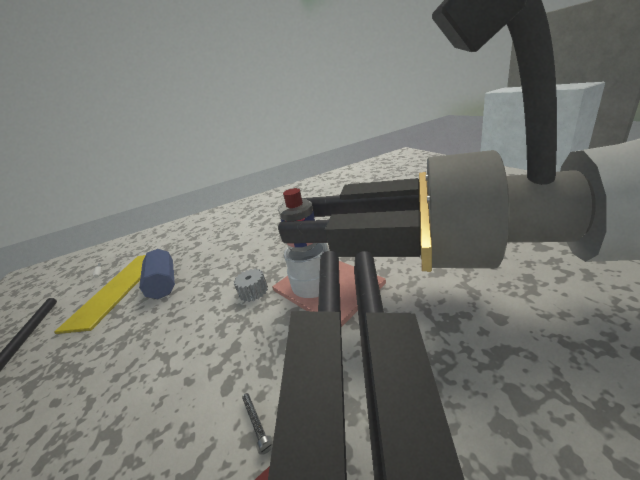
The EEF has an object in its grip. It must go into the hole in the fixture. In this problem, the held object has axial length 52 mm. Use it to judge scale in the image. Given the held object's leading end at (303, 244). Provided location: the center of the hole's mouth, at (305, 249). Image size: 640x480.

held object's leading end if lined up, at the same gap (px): (304, 245)
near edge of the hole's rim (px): (307, 258)
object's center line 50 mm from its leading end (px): (292, 194)
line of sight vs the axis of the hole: 59 degrees
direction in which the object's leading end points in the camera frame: [0.16, 0.86, 0.49]
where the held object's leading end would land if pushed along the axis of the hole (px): (304, 248)

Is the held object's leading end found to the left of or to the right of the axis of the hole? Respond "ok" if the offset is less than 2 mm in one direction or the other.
ok
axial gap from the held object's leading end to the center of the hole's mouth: 4.3 mm
